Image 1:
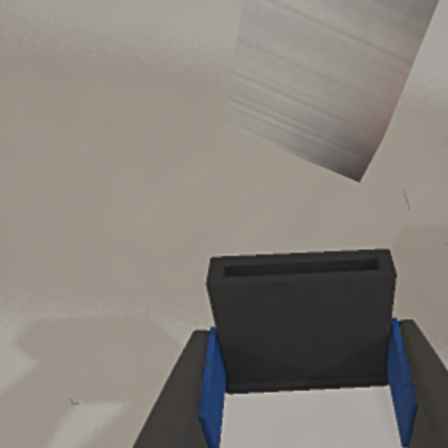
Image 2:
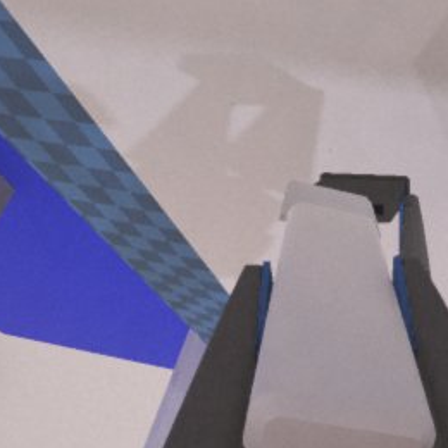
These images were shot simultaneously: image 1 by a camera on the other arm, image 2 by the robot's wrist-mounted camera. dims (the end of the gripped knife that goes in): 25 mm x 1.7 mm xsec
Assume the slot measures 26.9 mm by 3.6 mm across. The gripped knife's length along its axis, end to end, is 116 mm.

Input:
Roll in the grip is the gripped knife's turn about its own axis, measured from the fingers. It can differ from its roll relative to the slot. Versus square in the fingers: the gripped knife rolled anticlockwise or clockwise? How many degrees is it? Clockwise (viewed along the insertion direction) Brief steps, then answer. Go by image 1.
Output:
Across its tip, its midline runs from (229, 126) to (359, 181)
Square in the fingers, that would run from (225, 132) to (359, 174)
So it's rolled about 15° clockwise
Answer: clockwise, 15°
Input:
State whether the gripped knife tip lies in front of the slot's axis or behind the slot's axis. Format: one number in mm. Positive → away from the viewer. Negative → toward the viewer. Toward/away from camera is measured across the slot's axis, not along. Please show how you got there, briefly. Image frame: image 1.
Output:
Image 1: tip at (295, 154), slot at (301, 266)
Image 2: tip at (328, 189), slot at (344, 208)
Let g be the gap along the axis, d the offset away from image 1's camera, and s the offset to the right in image 1
s ≈ 0.0 mm
In image 1 it looks 18.0 mm out along the axis: 0.84 g + 0.55 d = 18.0
In image 2 it looks -0.1 mm out along the axis: 0.4 g - 0.62 d - 0.67 s = -0.1
Solving: g = 15.0 mm, d = 9.8 mm
Answer: 9.8
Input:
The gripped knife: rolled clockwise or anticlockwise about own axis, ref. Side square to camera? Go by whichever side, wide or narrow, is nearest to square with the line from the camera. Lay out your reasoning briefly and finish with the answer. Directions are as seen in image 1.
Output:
Across its tip, its midline runs from (229, 126) to (359, 181)
Square to the camera, that would run from (226, 129) to (359, 178)
So it's rolled about 8° clockwise
Answer: clockwise
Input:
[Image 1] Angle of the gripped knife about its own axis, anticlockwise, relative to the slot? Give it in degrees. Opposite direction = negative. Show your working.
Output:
Across its tip, its midline runs from (229, 126) to (359, 181)
Matched to the slot, that would run from (225, 132) to (359, 174)
So it's rolled about 15° clockwise
Answer: -15
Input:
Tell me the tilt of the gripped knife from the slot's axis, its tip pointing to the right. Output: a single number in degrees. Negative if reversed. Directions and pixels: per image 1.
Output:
-19
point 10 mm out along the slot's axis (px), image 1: (298, 211)
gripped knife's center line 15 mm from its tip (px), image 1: (324, 51)
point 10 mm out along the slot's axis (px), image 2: (335, 216)
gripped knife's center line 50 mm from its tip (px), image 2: (331, 245)
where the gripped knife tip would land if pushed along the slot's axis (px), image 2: (343, 178)
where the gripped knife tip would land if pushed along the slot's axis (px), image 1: (299, 236)
